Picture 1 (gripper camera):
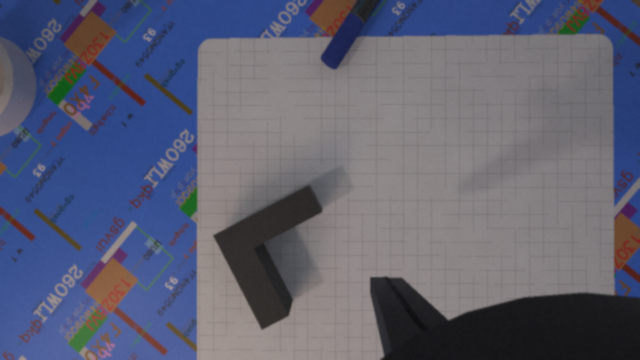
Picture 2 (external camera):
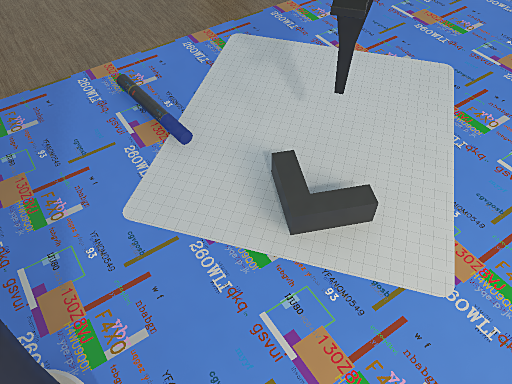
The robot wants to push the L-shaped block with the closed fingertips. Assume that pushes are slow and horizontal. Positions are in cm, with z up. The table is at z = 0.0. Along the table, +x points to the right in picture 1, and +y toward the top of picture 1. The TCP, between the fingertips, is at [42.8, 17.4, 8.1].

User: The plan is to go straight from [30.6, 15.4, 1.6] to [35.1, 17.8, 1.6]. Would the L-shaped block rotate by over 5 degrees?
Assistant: No.
